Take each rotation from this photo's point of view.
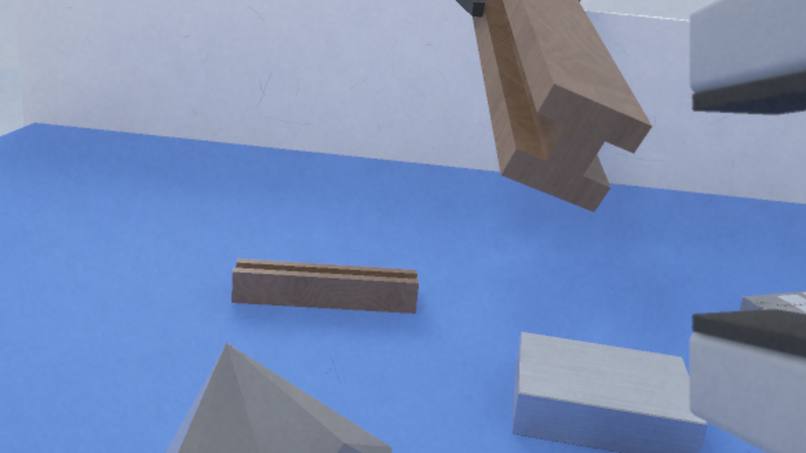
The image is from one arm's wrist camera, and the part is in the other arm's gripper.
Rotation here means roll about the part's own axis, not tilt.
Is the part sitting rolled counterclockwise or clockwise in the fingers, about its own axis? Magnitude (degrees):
clockwise, 18°
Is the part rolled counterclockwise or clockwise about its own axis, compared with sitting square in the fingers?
clockwise
